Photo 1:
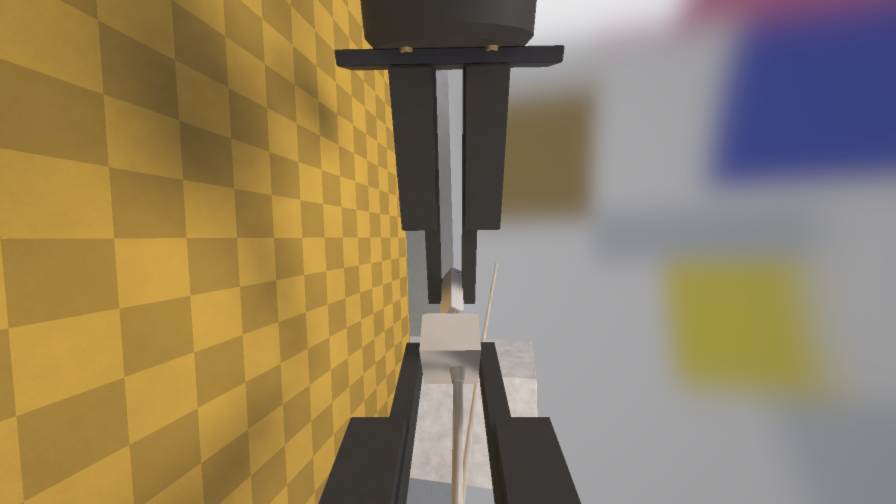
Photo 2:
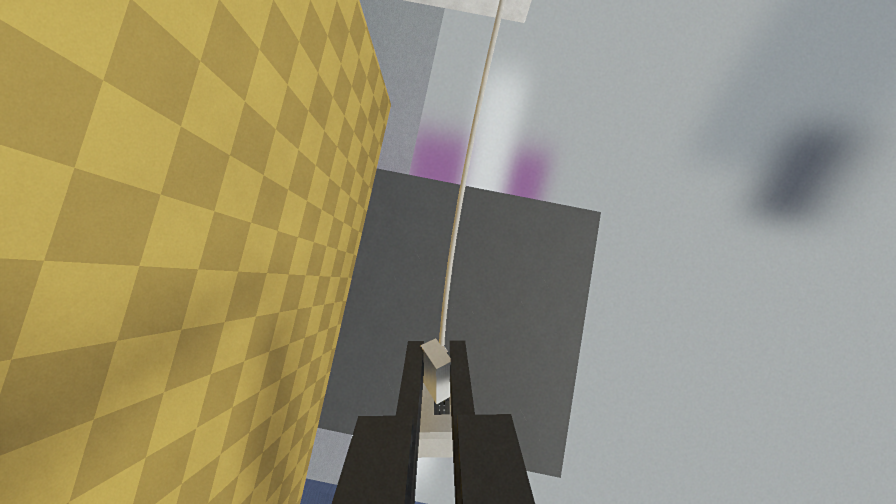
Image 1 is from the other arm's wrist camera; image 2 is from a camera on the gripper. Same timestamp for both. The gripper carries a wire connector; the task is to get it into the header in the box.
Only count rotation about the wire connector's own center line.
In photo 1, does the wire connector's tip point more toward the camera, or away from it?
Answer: toward
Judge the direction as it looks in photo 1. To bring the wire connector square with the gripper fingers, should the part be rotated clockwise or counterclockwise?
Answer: counterclockwise
